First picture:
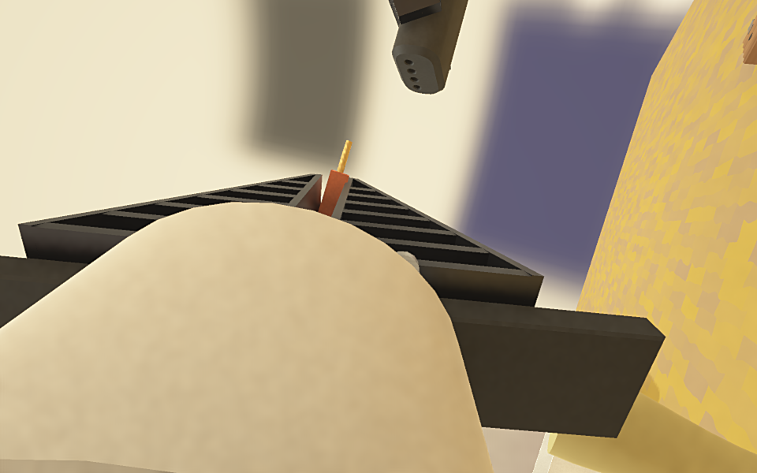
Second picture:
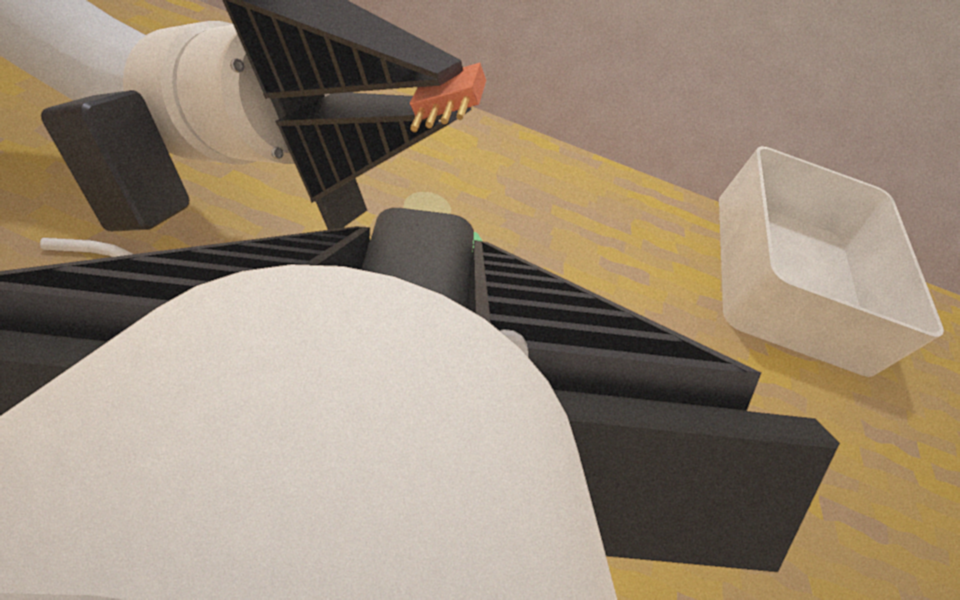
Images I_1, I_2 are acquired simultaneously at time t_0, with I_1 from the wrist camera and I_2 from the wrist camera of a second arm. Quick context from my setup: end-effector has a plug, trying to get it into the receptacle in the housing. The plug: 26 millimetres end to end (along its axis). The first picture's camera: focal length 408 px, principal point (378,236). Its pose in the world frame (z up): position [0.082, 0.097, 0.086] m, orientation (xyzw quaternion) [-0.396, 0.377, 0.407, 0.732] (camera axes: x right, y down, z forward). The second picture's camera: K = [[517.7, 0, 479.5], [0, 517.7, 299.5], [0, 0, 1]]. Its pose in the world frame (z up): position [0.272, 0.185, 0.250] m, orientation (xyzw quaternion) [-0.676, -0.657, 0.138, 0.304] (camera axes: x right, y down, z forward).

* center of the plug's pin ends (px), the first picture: (347,145)
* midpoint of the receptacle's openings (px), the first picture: (413,75)
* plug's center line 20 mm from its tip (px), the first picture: (330,202)
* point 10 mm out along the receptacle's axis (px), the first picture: (405,103)
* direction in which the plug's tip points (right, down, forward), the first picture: [0.29, -0.96, -0.01]
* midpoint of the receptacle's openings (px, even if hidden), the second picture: (427,223)
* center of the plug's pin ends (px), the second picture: (436,123)
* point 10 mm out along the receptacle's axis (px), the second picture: (431,202)
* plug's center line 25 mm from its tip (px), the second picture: (452,81)
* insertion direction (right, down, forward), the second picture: [-0.05, 0.74, -0.67]
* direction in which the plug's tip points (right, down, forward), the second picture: [-0.16, 0.76, -0.63]
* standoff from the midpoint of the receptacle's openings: 28 mm
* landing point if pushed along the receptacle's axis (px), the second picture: (424,178)
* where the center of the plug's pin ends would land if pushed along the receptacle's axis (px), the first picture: (370,68)

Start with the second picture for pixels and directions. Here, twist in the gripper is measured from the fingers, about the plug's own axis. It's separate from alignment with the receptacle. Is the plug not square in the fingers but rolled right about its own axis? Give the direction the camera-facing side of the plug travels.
no

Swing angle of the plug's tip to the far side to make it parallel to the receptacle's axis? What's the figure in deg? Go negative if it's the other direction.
-4

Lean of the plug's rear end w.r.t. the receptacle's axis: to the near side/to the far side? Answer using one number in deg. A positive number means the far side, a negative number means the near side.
-4

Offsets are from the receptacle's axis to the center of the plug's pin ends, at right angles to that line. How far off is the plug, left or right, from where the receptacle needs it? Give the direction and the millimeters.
3 mm left

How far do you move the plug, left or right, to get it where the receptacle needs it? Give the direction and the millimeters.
3 mm right

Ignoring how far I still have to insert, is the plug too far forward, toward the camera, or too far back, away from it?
It's too far forward.

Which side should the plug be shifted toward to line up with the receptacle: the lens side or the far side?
the far side

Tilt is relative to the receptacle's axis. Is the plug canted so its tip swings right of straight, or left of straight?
Left

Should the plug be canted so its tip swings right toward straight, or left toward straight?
Right

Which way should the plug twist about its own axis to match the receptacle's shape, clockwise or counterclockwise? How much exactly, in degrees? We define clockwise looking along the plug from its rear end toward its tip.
counterclockwise, 26 deg

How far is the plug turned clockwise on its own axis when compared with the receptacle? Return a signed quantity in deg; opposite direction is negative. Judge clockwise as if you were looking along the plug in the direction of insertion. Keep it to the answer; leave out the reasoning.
26
